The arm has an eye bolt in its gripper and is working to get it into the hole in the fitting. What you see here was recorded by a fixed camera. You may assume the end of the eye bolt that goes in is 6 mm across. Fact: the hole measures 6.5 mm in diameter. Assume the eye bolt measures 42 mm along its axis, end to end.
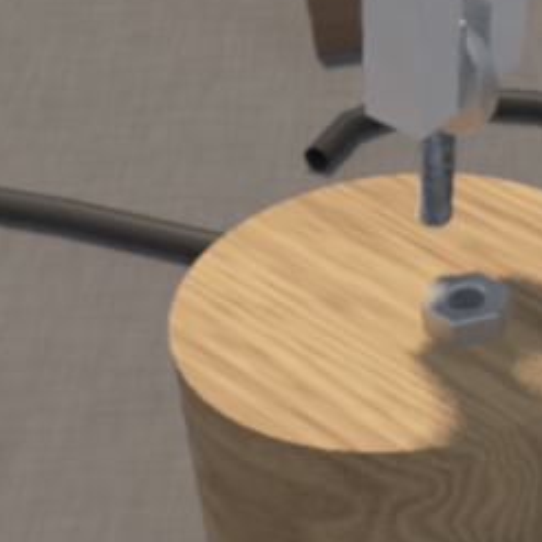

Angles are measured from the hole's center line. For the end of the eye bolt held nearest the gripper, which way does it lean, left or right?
right

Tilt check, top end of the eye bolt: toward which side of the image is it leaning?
Right

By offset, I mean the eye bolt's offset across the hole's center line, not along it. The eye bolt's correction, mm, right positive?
4.0 mm

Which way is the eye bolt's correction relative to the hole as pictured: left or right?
Right

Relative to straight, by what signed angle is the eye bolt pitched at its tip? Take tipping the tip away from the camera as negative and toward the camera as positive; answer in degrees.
-6°

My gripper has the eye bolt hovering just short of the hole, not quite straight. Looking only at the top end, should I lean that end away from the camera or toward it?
Away from the camera.

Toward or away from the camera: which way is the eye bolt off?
Away from the camera

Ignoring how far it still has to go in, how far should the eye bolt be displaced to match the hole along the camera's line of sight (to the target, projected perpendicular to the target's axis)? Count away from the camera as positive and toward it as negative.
-14.8 mm

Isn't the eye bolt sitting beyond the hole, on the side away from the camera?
Yes
